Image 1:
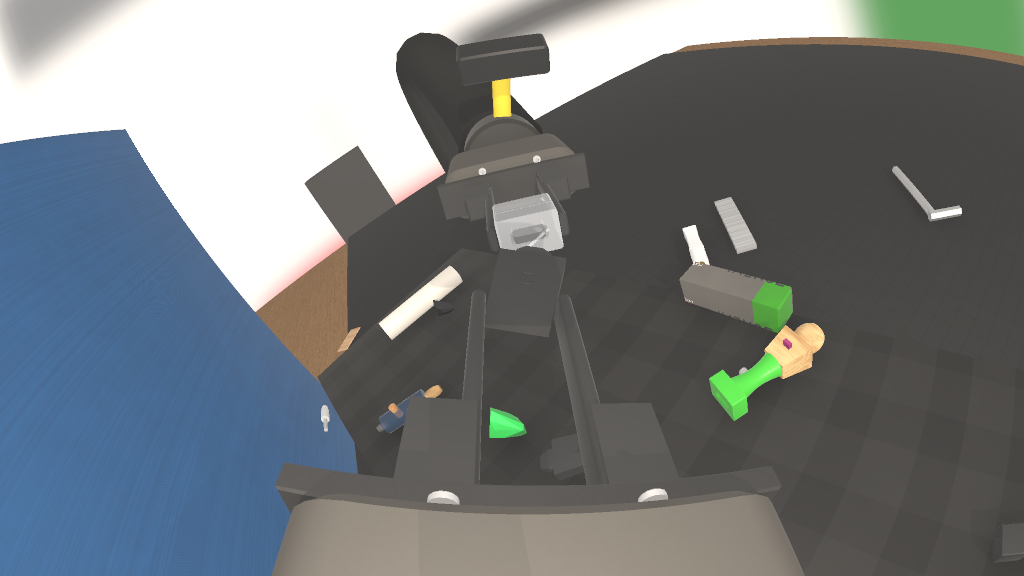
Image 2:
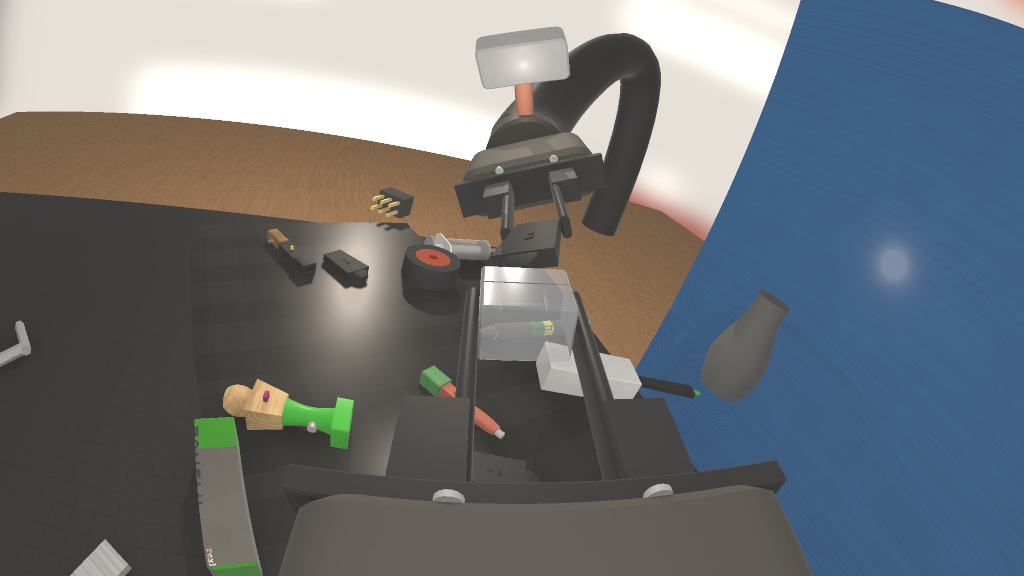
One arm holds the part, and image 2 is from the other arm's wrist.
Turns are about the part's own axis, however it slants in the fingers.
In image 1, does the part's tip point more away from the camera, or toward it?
away
